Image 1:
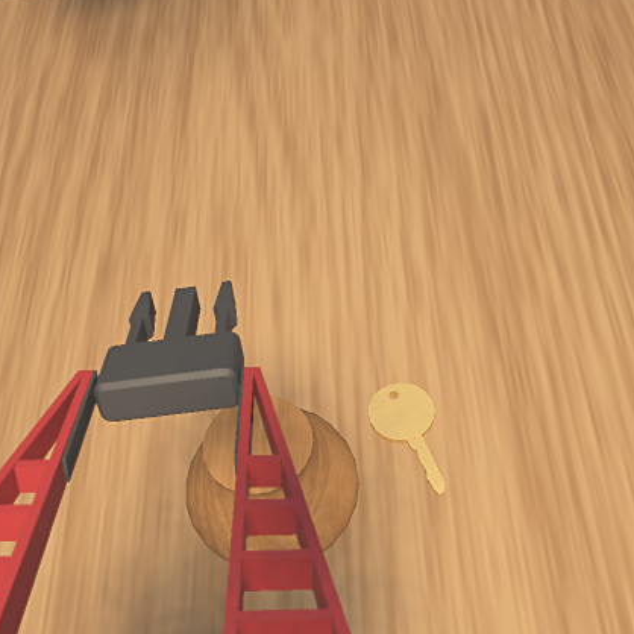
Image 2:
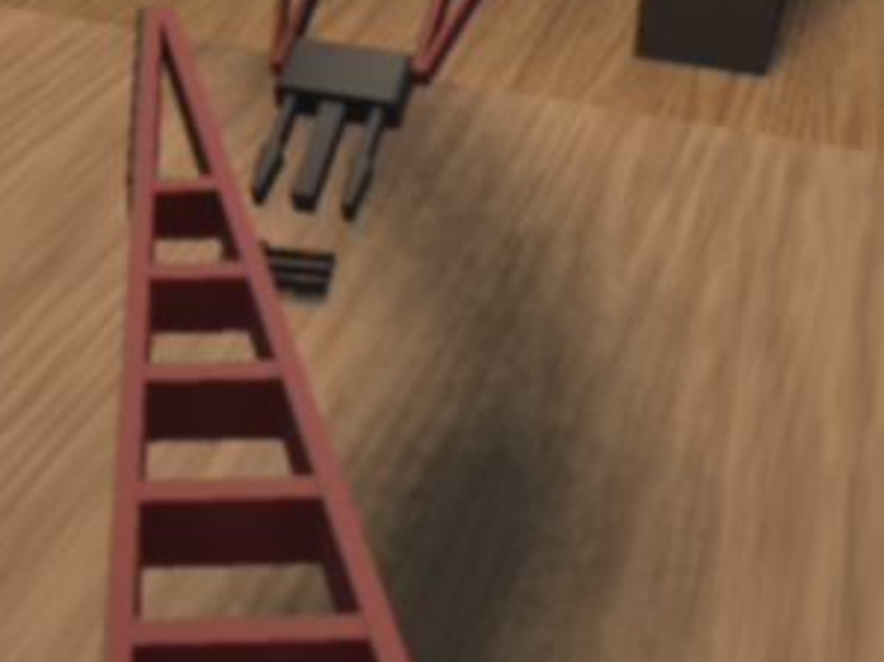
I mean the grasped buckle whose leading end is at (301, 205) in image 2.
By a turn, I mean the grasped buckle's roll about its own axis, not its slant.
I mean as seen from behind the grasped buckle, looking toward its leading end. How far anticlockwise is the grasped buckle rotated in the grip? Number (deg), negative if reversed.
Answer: 7
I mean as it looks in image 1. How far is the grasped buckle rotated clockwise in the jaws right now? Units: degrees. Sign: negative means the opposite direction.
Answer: -7
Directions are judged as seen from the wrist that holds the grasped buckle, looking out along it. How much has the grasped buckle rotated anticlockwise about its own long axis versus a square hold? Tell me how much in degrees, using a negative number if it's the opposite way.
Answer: 7
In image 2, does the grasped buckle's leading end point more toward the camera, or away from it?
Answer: Toward
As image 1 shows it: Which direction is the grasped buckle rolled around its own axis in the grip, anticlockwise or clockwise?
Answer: Anticlockwise
